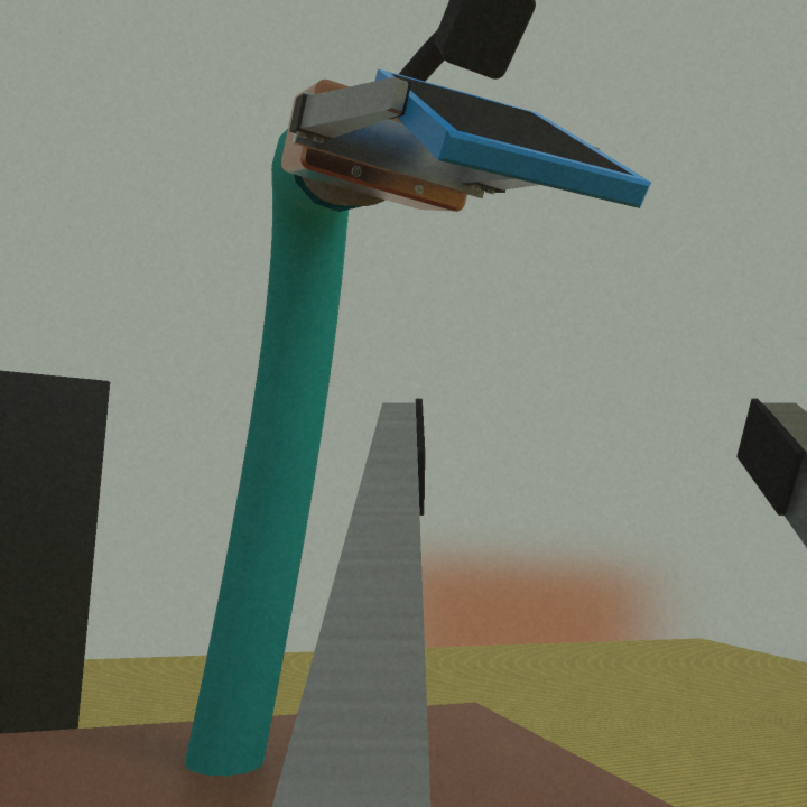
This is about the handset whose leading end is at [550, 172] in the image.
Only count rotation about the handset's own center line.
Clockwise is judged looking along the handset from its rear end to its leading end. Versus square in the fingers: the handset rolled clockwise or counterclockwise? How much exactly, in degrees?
Clockwise, 3.5 deg
